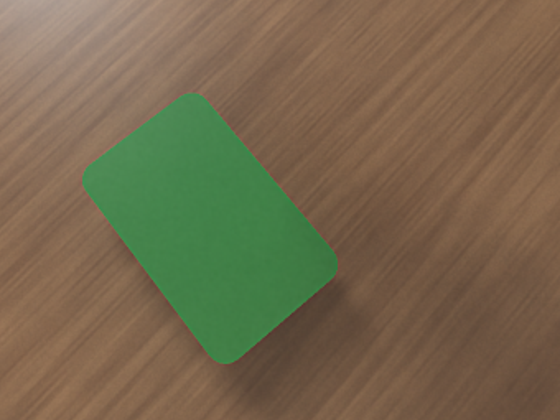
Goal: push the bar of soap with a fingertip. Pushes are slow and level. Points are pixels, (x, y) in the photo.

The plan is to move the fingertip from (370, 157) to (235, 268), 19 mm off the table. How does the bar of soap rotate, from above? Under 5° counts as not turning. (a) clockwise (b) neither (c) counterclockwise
a
